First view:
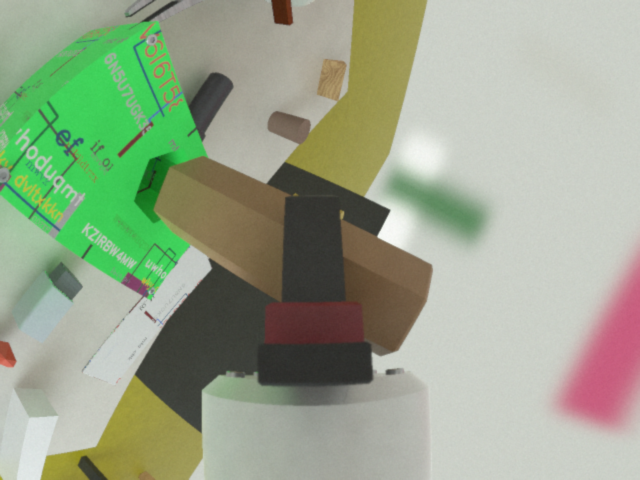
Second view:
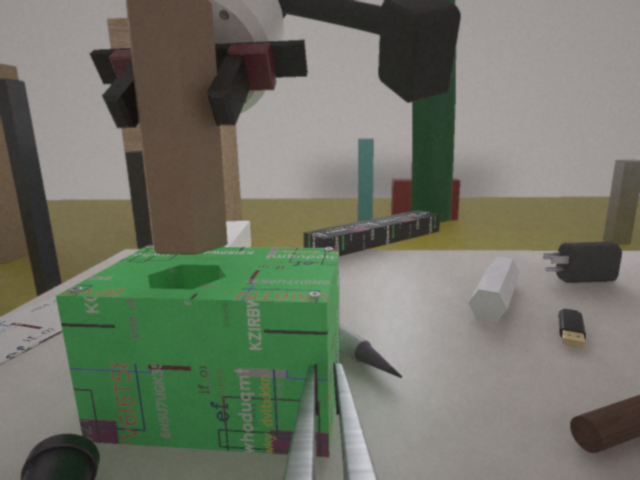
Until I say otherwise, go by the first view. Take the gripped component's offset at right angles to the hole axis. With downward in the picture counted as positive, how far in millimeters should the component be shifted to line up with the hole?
+1.4 mm
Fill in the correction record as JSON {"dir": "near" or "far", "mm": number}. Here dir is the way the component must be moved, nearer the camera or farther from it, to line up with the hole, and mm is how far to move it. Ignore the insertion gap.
{"dir": "far", "mm": 3.1}
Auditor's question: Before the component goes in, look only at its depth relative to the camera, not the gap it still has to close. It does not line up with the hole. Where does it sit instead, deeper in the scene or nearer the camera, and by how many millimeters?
Nearer the camera, 3.1 mm
